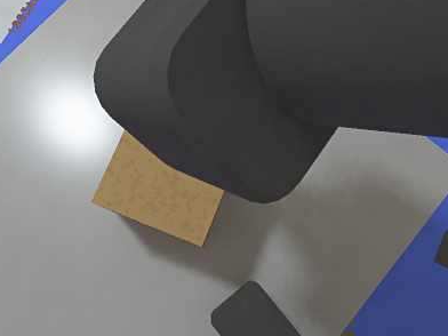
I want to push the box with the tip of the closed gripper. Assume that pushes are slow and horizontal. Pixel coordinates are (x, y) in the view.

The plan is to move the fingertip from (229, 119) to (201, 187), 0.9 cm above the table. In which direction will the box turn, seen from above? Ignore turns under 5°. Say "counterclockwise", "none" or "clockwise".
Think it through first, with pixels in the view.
In the view, it goes mostly down.
The center of mass is at (170, 187). Projected to the push's height, it's at (173, 192).
The push's line passes right of the center of mass.
Pushing down, right of the center of mass, turns it clockwise.
Answer: clockwise
